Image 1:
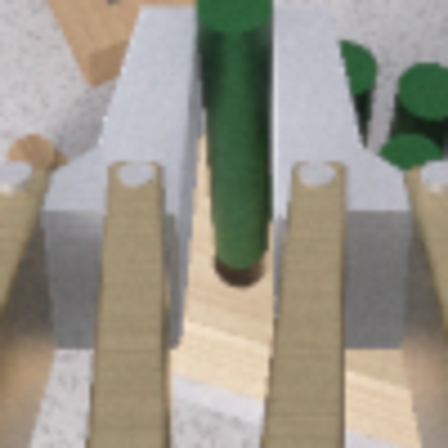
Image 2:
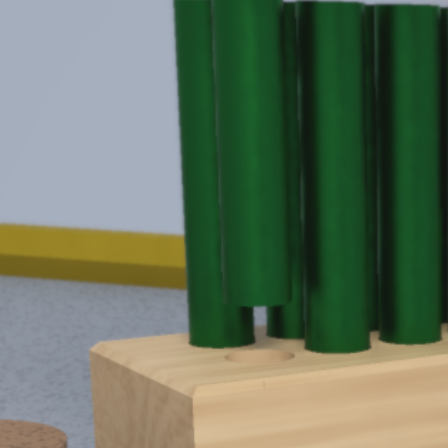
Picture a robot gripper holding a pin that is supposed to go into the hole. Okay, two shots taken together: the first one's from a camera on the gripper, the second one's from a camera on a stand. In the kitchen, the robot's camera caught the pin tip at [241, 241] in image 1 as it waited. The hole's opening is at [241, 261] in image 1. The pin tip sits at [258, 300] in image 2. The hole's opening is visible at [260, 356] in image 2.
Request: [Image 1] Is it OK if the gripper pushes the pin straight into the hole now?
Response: Yes. It's lined up and straight, so slide it straight in.
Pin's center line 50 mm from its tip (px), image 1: [237, 120]
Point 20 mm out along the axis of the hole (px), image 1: [239, 220]
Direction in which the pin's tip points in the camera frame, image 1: [0.00, 0.63, 0.78]
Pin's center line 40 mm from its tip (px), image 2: [249, 67]
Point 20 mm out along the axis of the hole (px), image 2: [256, 244]
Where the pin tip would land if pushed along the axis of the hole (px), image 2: [259, 356]
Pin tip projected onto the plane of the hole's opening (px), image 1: [241, 260]
